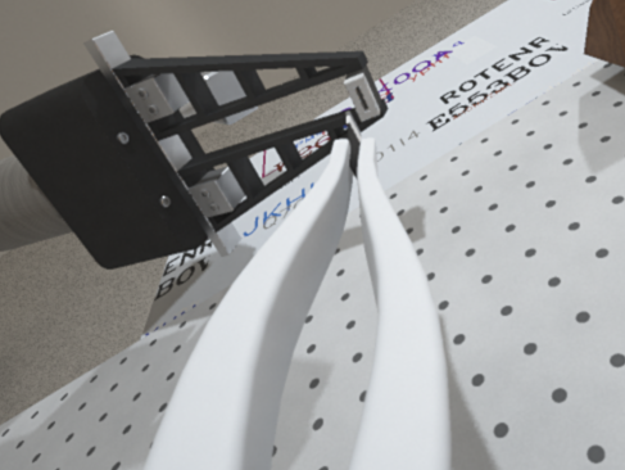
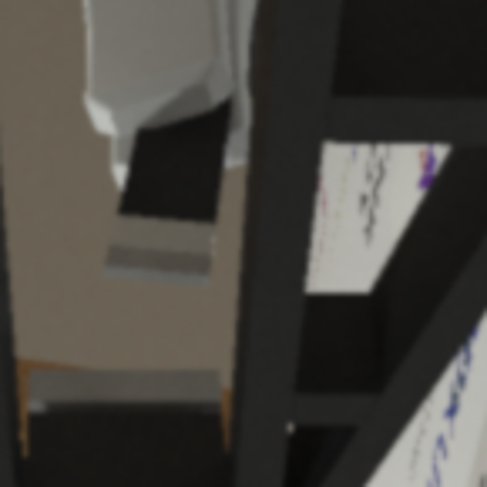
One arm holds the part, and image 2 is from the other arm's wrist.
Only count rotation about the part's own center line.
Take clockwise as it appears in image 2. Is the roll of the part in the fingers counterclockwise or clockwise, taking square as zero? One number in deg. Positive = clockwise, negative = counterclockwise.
21.0
